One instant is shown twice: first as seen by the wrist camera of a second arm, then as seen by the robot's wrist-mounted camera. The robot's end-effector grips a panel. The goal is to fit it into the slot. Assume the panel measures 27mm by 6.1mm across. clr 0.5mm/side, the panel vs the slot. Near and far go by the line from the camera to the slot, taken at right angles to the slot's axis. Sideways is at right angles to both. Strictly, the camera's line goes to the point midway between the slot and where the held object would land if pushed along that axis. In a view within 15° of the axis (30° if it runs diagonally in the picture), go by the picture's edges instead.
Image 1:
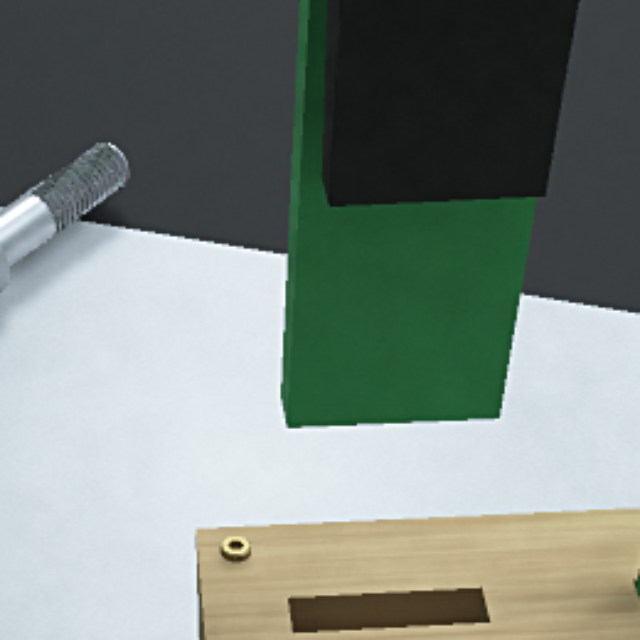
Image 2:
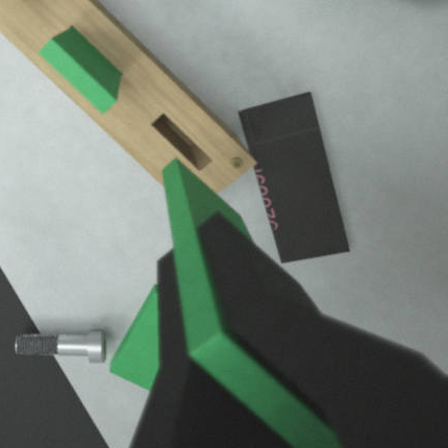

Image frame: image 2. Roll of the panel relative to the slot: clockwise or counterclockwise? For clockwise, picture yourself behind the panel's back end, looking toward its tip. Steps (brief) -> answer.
Across its tip, its midline runs from (193, 198) to (208, 185)
Matched to the slot, that would run from (193, 198) to (208, 186)
So it's rolled about 2° counterclockwise
Answer: Counterclockwise

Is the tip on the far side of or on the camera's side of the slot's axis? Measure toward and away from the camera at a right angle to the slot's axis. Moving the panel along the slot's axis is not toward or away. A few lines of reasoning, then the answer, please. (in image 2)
Image 2: tip at (200, 192), slot at (181, 142)
Image 1: tip at (390, 408), slot at (388, 610)
Let g be the gap along the axis, d the offset away from image 2's camera, and s the offset to the right in image 2
s ≈ 1.0 mm
In image 2 it looks 15.9 mm out along the axis: 0.4 g + 0.92 d - 0.01 s = 15.9
In image 1 it looks 25.2 mm out along the axis: 0.71 g + 0.19 d - 0.67 s = 25.2
Solving: g = 36.0 mm, d = 1.6 mm
Answer: Far side

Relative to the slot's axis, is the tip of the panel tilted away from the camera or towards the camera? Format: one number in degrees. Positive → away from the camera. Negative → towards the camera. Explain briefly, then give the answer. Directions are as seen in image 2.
Tip at (200, 192)
50 mm back along its center line: (248, 332)
If it were straight, that would be at (249, 339)
The difference has a component of 6.6 px towards the camera
At about 4.78 px/mm, that's 6.6 / 4.78 = 1.4 mm
Its back end leans asin(1.4 / 50) = 2° that way, so its tip points away from the camera
Answer: +2

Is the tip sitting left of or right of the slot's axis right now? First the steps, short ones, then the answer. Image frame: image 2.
Tip at (200, 192), slot at (181, 142)
Gap along the axis ≈ 35.8 mm
Pushed straight in, it lands at (185, 145)
Its miss has a component of 2.6 px right
Scale that way ≈ 2.57 px/mm
Offset = 2.6 / 2.57 = 1.0 mm
Answer: Right
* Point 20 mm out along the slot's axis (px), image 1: (397, 502)
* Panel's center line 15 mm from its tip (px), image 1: (400, 310)
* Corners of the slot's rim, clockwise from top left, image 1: (287, 597), (482, 587), (490, 622), (292, 633)
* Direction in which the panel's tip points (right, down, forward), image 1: [-0.08, 0.69, 0.72]
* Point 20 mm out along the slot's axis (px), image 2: (188, 164)
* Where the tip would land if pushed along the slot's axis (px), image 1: (374, 611)

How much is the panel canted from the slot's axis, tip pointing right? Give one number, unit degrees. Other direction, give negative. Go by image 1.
-1
